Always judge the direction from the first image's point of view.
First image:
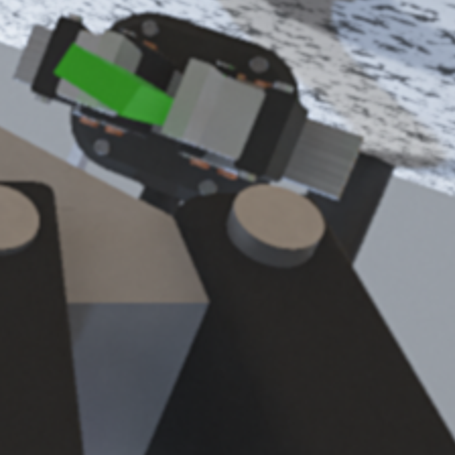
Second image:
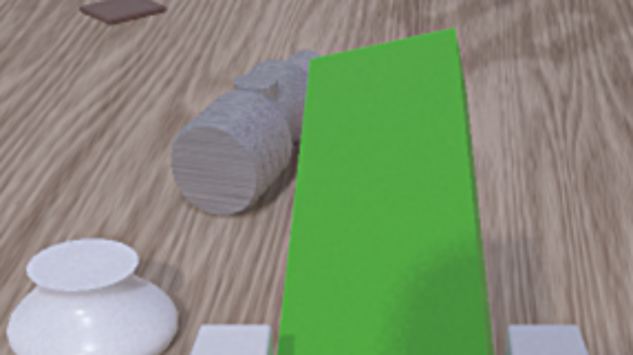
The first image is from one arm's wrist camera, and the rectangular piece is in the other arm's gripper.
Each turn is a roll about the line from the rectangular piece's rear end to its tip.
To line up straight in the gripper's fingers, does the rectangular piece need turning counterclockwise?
Yes
